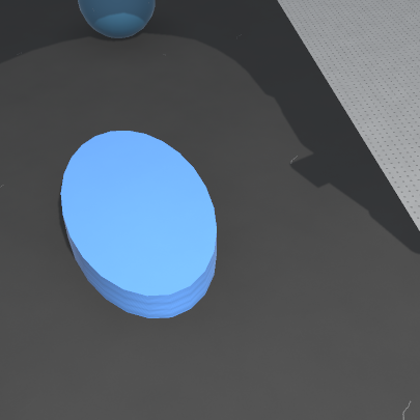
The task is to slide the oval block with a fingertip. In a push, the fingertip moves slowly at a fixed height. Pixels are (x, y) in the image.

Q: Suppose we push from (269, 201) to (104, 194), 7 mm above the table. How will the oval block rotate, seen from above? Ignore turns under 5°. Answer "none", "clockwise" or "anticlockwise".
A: anticlockwise
